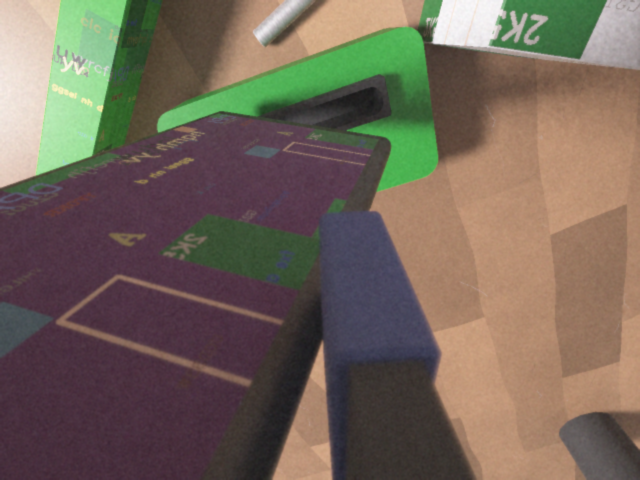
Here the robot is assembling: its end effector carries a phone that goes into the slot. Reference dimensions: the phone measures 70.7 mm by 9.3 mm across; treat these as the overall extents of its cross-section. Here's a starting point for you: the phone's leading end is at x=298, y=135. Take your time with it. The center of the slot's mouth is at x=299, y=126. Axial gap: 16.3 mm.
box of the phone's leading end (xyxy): [215, 111, 389, 160]
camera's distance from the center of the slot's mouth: 15.0 cm
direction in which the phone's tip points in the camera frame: [0.28, -0.50, 0.82]
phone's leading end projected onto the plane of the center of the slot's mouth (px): x=298, y=125
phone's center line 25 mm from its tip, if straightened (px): x=298, y=155

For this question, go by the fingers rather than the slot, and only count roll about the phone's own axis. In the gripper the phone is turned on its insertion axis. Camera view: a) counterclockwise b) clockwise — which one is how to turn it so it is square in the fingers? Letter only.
a

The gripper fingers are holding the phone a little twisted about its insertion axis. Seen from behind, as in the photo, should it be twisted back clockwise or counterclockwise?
Counterclockwise

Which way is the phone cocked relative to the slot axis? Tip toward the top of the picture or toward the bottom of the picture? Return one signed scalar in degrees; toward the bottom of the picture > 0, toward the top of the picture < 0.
0

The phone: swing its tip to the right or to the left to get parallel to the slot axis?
left

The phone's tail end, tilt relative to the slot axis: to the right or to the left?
left

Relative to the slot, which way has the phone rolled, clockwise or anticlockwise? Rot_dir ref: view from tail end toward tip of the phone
clockwise

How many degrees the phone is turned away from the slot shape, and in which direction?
22° clockwise

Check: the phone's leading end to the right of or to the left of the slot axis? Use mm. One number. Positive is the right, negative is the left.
-0.1
